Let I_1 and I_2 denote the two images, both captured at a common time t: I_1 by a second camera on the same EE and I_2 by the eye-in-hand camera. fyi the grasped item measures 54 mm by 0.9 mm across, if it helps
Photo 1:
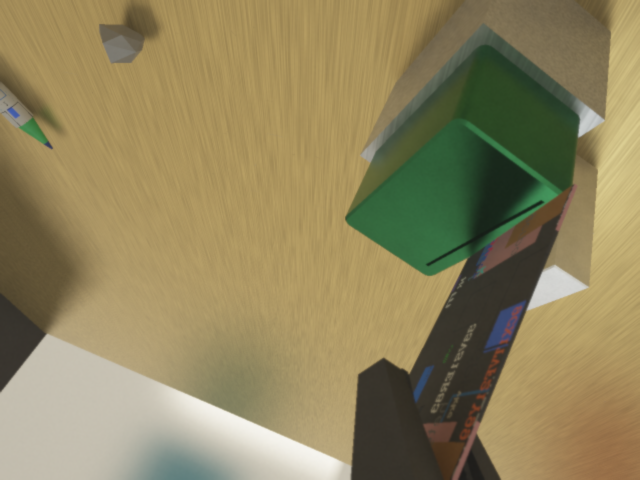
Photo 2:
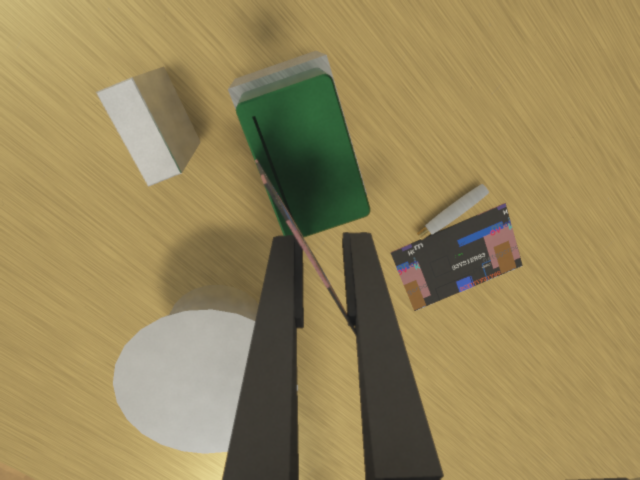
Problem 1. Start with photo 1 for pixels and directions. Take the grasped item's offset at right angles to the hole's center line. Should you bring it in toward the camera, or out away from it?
Out away from it
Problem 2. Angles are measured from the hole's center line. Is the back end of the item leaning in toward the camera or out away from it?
away
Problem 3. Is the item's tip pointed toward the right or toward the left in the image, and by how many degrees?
Toward the right, 10°
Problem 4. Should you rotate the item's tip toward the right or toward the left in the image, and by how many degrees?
Toward the left, 10°
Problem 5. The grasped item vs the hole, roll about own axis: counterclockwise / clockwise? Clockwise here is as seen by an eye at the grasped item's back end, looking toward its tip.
Counterclockwise
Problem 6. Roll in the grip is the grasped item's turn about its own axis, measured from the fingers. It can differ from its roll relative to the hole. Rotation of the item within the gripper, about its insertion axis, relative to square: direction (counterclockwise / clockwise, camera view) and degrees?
counterclockwise, 27°
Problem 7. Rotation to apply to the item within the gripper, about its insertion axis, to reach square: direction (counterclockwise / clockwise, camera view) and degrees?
clockwise, 27°
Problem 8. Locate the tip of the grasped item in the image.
(513, 227)
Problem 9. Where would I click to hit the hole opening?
(476, 237)
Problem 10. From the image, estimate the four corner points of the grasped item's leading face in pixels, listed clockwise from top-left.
(469, 256), (571, 185), (574, 187), (472, 258)
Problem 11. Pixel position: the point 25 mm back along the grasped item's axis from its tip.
(482, 293)
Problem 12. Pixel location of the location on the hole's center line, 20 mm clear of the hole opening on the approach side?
(464, 286)
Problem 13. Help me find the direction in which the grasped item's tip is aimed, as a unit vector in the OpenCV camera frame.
[0.52, -0.74, 0.43]
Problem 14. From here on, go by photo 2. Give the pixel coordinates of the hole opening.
(275, 176)
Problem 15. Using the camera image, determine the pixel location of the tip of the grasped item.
(287, 212)
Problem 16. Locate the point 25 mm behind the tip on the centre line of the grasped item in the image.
(293, 223)
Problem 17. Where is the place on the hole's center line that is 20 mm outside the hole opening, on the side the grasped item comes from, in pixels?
(276, 190)
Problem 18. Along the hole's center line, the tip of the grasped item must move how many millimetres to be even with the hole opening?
4.0 mm
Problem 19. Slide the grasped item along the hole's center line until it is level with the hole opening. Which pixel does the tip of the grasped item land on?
(287, 209)
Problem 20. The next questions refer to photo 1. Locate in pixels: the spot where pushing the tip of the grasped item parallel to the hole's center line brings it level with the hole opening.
(515, 217)
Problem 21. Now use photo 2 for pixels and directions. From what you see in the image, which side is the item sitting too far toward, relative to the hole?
The right
